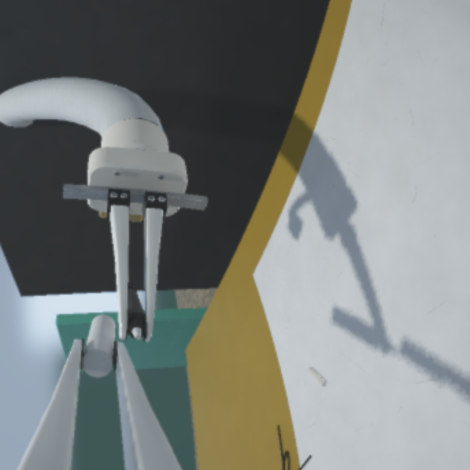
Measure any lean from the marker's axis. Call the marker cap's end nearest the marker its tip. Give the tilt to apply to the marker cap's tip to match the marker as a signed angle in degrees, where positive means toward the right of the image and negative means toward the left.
-3°

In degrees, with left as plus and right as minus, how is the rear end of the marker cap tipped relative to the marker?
+3°

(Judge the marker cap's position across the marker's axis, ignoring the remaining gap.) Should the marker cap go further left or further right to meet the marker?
right

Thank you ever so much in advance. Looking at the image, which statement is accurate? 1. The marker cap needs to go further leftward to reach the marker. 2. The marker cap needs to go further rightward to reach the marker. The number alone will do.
2

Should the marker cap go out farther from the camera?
Yes

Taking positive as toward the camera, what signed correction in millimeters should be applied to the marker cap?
-11.5 mm

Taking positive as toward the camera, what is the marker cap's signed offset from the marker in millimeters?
+11.5 mm
